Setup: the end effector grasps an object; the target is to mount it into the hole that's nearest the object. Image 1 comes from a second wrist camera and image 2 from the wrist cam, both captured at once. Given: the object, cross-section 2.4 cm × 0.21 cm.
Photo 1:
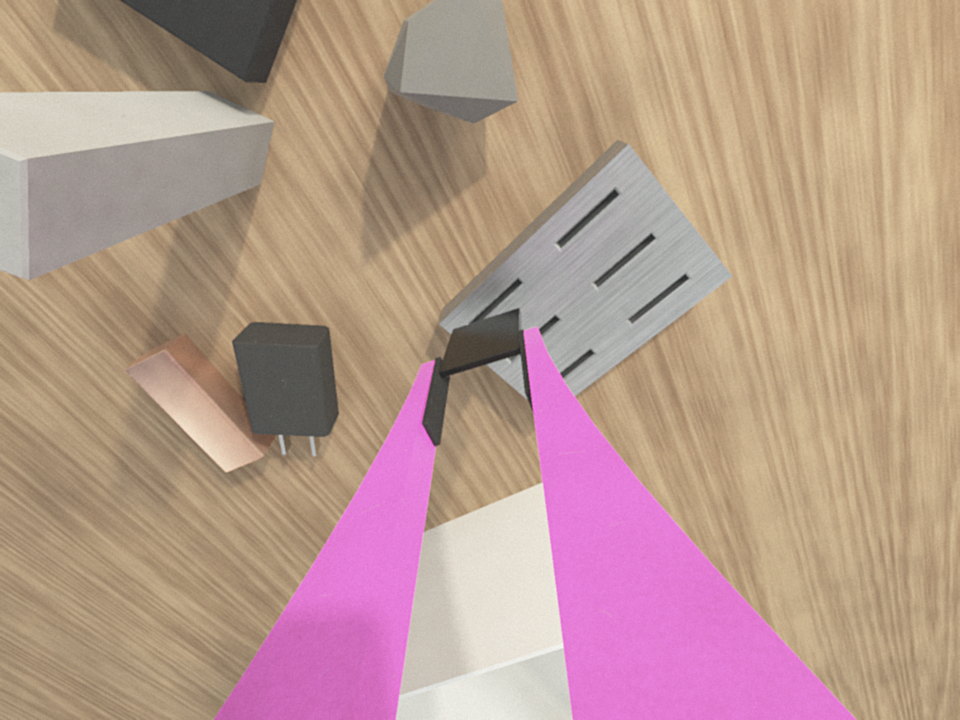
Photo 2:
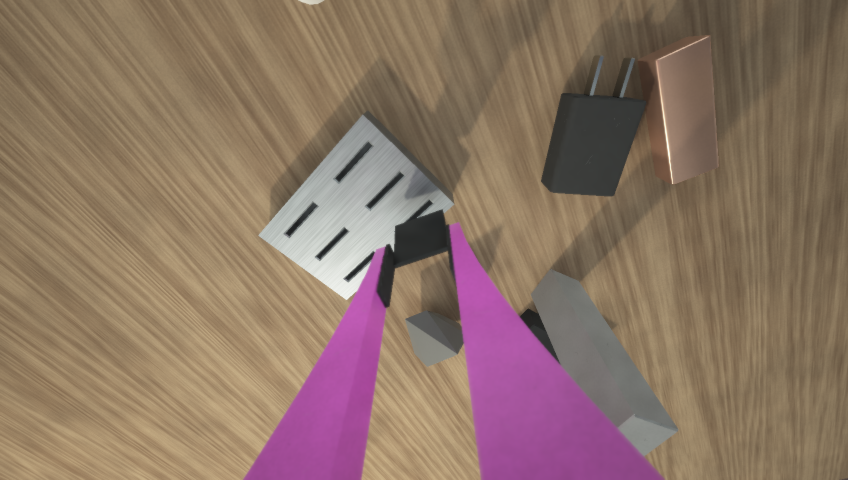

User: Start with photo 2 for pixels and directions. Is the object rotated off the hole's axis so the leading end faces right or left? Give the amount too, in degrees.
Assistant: Left, 4 degrees
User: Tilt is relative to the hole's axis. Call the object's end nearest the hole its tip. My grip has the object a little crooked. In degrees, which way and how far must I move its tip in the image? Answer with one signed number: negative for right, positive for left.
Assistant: -4°
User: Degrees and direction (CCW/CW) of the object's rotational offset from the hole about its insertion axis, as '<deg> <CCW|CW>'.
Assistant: 24 CW
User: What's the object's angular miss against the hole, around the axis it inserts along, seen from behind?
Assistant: 24 degrees clockwise
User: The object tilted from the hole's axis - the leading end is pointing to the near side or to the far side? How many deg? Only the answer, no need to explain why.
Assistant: Near side, 3 degrees
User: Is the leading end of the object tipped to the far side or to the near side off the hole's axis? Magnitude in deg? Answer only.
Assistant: Near side, 3 degrees
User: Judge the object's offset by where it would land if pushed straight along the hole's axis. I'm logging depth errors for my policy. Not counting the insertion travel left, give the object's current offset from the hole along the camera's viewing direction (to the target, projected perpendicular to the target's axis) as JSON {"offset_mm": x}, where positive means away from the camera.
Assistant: {"offset_mm": -3.0}
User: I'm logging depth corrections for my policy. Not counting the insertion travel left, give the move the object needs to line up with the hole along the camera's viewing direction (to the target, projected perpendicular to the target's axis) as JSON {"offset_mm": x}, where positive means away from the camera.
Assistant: {"offset_mm": 3.0}
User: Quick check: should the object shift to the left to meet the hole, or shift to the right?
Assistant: It should shift to the left.
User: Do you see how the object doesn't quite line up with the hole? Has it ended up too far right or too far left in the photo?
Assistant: It's ended up too far right.
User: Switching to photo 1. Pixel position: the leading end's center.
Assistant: (486, 321)
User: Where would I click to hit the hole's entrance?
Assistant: (495, 304)
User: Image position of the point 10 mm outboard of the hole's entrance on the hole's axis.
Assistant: (495, 316)
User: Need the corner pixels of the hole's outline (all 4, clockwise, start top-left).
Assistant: (468, 324), (518, 279), (522, 283), (473, 328)
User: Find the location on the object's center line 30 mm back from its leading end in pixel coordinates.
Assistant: (479, 360)
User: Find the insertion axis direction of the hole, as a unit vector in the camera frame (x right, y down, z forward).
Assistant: [0.00, -0.49, 0.87]
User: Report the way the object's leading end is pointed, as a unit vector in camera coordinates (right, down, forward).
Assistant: [0.06, -0.43, 0.90]
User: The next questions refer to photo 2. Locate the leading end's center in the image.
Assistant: (419, 219)
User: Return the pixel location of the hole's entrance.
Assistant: (413, 217)
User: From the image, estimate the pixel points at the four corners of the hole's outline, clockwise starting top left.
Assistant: (395, 231), (429, 200), (433, 203), (399, 234)
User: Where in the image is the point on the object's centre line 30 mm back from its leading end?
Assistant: (422, 254)
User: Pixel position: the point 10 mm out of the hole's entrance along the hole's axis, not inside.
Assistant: (413, 226)
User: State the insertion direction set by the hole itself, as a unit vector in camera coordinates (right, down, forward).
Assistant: [0.01, -0.47, 0.88]
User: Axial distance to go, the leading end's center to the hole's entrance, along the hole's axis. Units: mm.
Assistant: 7.4 mm
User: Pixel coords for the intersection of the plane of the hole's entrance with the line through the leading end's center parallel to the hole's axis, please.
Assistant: (419, 212)
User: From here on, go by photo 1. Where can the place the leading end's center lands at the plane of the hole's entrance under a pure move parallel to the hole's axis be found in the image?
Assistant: (486, 312)
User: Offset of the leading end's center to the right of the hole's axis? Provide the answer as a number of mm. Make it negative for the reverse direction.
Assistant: -2.9
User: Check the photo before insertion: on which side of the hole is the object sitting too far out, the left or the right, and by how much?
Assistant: The left, 2.9 mm
